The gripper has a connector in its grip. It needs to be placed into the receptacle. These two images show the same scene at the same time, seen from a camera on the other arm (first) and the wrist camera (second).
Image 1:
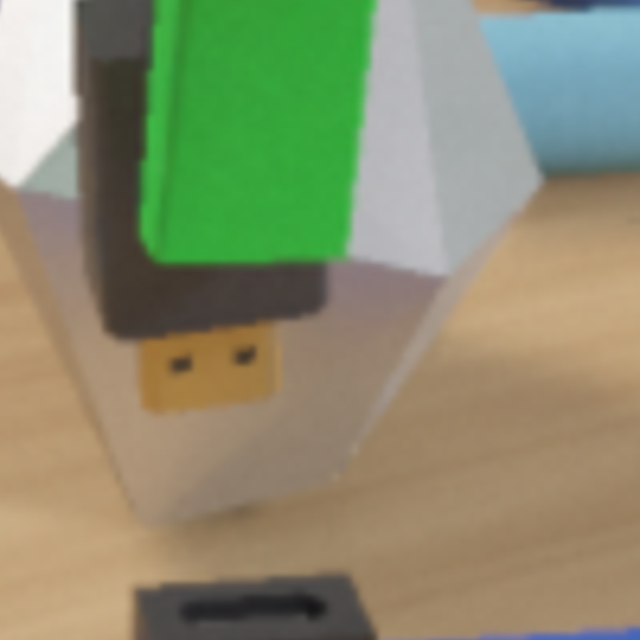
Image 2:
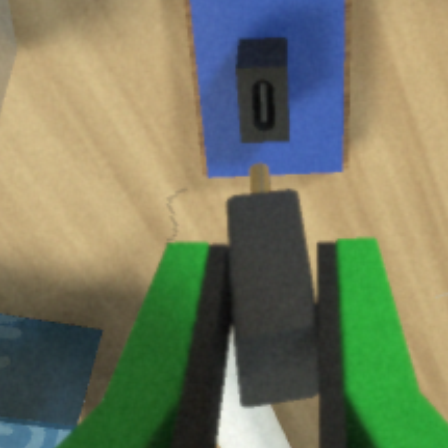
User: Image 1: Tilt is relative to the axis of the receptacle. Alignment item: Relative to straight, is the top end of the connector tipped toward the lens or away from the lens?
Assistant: The top end is tipped 7° toward the lens.
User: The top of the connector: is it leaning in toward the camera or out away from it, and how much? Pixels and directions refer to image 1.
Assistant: In toward the camera, 7 degrees
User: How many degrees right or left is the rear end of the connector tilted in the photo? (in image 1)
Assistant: 4° left.
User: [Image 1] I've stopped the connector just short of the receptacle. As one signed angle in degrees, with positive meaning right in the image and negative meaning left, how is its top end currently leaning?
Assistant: -4°
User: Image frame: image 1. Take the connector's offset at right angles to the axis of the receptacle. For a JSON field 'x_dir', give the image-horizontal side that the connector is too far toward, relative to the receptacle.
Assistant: left
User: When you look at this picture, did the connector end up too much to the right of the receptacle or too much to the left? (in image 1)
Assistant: left
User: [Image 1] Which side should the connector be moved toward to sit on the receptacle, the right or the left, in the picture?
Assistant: right
